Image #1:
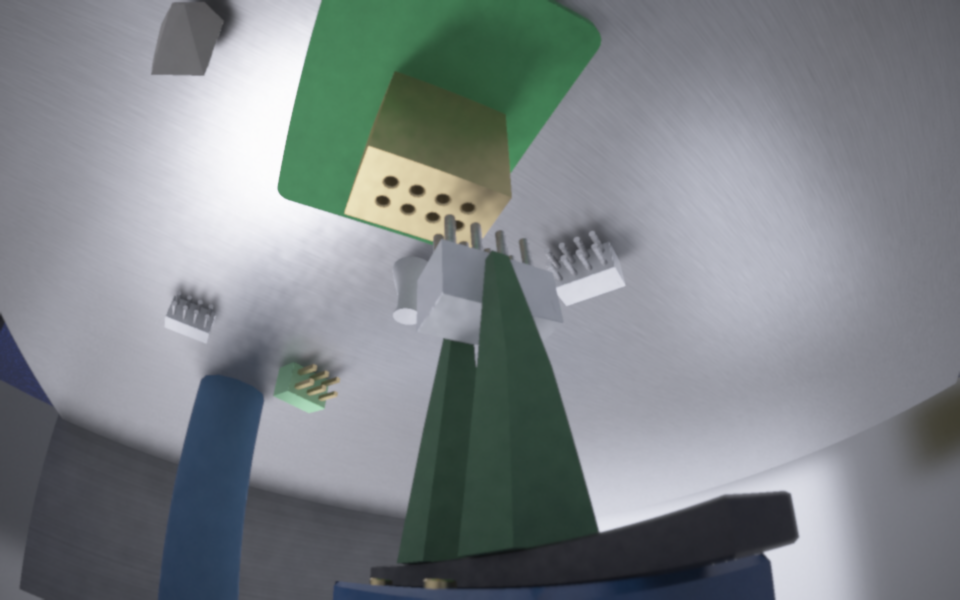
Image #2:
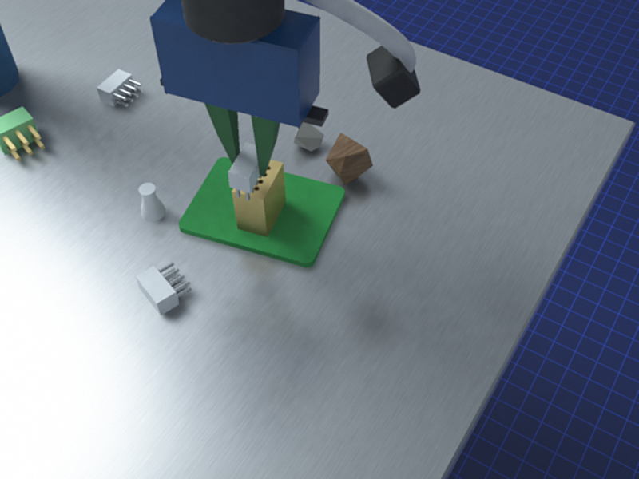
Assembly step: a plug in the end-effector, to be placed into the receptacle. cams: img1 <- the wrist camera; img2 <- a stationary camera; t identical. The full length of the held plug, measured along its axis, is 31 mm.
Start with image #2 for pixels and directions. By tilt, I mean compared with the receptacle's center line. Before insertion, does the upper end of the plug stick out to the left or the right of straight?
right
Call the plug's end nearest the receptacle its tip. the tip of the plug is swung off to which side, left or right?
left
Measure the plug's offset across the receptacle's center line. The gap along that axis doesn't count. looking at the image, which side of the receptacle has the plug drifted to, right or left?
left
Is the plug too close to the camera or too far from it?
Too close
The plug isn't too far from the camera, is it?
No, it isn't.
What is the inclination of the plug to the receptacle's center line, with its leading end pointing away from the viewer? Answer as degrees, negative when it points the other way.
4.3
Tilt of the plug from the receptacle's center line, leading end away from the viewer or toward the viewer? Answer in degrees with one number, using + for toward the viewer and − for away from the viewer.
-4.3
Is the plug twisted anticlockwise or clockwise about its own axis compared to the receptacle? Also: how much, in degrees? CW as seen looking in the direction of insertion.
0.5° clockwise
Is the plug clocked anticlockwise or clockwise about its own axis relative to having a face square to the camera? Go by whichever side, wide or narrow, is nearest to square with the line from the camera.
Clockwise
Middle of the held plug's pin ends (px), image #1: (481, 239)
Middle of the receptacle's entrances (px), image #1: (425, 204)
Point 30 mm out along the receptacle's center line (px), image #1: (415, 285)
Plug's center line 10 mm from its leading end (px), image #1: (484, 264)
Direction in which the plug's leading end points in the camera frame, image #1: [-0.07, -0.78, 0.62]
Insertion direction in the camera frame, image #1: [0.01, -0.81, 0.59]
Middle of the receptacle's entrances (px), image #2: (257, 176)
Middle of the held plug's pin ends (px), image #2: (249, 186)
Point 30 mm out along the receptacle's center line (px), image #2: (255, 150)
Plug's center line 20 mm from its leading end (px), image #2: (248, 169)
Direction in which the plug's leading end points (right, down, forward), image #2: [-0.04, 0.57, 0.82]
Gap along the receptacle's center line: 7.3 mm
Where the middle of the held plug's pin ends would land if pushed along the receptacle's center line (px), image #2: (250, 192)
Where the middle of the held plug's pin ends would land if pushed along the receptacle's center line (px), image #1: (481, 221)
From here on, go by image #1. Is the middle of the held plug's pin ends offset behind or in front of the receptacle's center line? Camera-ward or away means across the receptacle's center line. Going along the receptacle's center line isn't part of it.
Behind
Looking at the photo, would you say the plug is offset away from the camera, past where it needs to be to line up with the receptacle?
Yes
